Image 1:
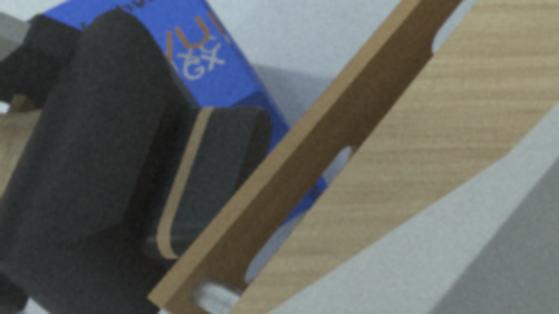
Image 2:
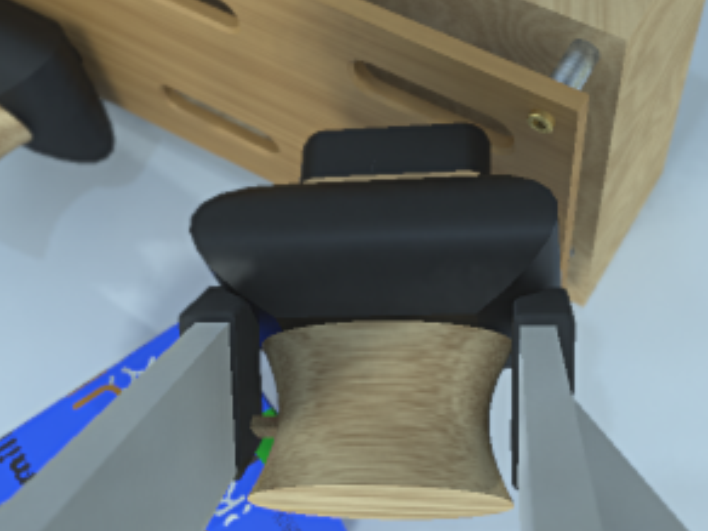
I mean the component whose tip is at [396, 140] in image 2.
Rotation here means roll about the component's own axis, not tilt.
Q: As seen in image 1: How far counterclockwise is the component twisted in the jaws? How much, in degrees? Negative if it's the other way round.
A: -4

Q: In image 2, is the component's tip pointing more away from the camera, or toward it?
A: away

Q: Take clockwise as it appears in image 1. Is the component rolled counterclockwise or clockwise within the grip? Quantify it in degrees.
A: 4° clockwise

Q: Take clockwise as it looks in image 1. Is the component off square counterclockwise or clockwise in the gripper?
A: clockwise
